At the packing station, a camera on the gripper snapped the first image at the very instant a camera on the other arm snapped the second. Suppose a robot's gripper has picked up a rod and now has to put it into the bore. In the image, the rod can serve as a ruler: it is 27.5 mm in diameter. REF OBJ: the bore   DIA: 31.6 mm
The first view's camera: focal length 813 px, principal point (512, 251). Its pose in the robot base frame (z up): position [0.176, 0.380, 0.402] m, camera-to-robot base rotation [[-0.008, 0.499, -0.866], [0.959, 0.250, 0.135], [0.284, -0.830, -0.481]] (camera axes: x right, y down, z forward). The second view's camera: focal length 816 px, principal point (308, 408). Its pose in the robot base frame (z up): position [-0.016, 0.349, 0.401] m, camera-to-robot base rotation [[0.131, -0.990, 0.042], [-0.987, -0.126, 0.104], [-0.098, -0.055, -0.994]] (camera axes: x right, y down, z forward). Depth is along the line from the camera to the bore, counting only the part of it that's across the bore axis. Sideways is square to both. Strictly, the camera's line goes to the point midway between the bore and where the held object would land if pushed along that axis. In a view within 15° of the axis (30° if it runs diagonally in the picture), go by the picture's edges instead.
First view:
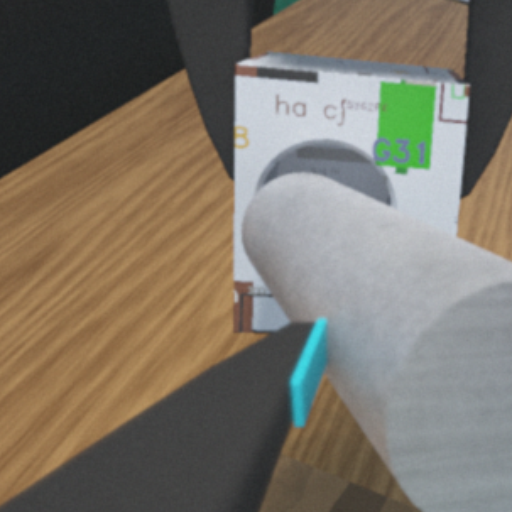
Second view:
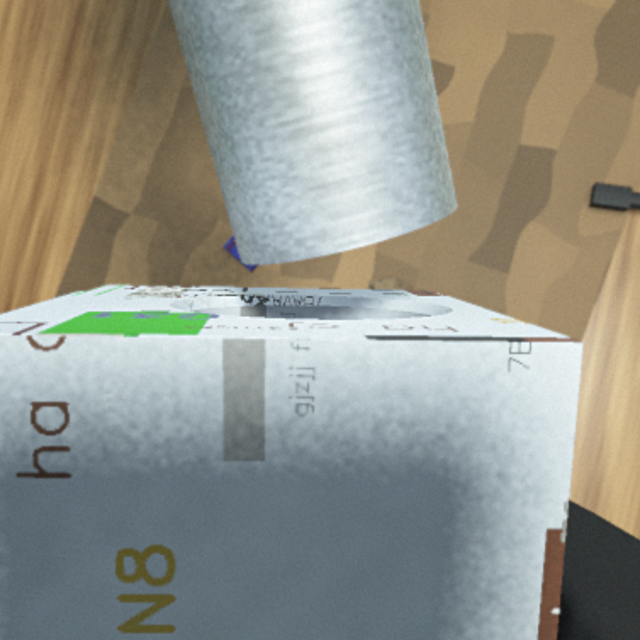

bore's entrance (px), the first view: (326, 208)
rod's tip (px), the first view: (302, 231)
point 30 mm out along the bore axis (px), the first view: (315, 243)
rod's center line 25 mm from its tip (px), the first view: (325, 250)
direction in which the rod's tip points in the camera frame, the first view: [-0.42, -0.18, 0.89]
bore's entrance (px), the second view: (311, 305)
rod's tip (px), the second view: (347, 231)
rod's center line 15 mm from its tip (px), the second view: (318, 107)
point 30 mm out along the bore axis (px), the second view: (316, 41)
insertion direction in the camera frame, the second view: [-0.02, 0.98, 0.21]
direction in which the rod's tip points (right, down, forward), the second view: [0.24, 0.91, 0.33]
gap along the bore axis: 9 mm
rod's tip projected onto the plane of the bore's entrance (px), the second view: (345, 303)
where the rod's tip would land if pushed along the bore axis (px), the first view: (306, 221)

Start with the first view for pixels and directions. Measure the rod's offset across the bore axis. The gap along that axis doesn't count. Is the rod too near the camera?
No

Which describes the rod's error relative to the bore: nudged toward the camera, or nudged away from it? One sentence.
It's nudged away from the camera.

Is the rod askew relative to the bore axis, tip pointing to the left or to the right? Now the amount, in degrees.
left, 13°

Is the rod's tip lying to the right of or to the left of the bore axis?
left

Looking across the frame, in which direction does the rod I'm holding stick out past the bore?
To the left.

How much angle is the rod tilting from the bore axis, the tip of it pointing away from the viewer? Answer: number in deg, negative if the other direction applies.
11

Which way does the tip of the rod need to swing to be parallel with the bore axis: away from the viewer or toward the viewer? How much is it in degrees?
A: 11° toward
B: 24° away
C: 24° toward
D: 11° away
A

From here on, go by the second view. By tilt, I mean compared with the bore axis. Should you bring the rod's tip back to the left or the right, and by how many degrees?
The left, 15°

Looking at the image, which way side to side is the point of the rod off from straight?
Right

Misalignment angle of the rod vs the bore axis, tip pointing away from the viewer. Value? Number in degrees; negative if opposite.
8

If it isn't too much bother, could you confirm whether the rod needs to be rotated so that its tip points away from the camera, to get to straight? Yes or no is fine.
No
